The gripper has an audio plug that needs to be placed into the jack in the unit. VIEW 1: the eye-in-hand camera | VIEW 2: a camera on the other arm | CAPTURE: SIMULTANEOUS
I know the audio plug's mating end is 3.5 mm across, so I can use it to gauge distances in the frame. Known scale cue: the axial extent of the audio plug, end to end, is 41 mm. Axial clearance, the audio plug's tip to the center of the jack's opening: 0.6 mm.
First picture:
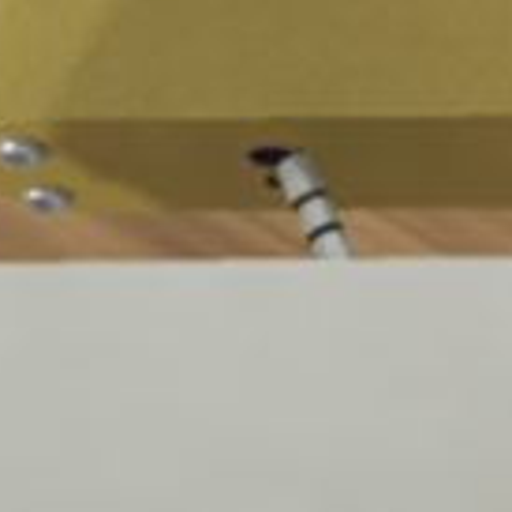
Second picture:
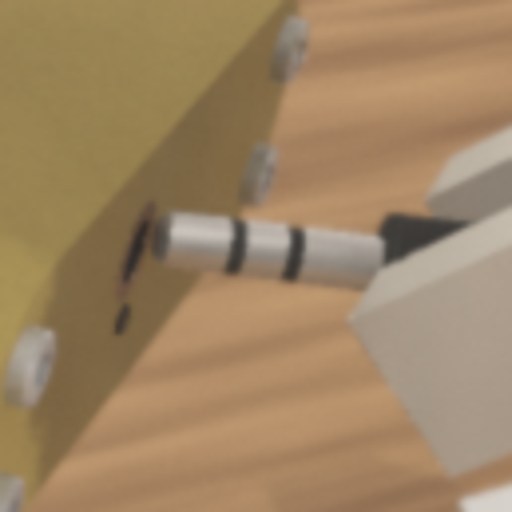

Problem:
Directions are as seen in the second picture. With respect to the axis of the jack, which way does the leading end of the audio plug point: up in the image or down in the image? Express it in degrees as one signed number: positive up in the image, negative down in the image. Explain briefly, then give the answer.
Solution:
Leading end at (156,237)
10 mm back along its center line: (318,257)
If it were straight, that would be at (315,283)
The difference has a component of 25.5 px up in the image
At about 16.32 px/mm, that's 25.5 / 16.32 = 1.6 mm
Its back end leans asin(1.6 / 10) = 9° that way, so its leading end points down in the image
Final answer: -9
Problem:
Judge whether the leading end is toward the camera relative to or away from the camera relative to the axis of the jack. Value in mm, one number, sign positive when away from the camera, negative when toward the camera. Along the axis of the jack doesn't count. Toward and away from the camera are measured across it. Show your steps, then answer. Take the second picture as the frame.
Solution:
The second picture: leading end at (156,237), jack at (135,250)
The first picture: leading end at (292,161), jack at (270,156)
Let g be the gap along the axis, d the offset away from the second picture's camera, and s the offset downward in the second picture
s ≈ -1.2 mm
In the second picture it looks 0.9 mm out along the axis: 0.98 g + 0.19 d = 0.9
In the first picture it looks 2.0 mm across the axis (right is positive): 0.94 d - 0.35 s = 2.0
Solving: g = 0.6 mm, d = 1.7 mm
Final answer: 1.7
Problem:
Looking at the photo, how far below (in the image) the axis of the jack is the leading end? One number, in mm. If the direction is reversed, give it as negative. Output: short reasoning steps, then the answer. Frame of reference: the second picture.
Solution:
Leading end at (156,237), jack at (135,250)
Gap along the axis ≈ 0.6 mm
Pushed straight in, it lands at (146,234)
Its miss has a component of 18.7 px up in the image
Scale that way ≈ 16.12 px/mm
Offset = 18.7 / 16.12 = 1.2 mm
Final answer: -1.2
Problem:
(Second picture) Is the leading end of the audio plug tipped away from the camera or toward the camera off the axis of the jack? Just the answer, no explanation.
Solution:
Toward
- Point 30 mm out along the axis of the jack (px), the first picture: (257,483)
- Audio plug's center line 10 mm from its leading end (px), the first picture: (333,253)
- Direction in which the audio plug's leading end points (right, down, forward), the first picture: [-0.41, -0.81, 0.42]
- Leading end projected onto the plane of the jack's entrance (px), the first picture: (292,154)
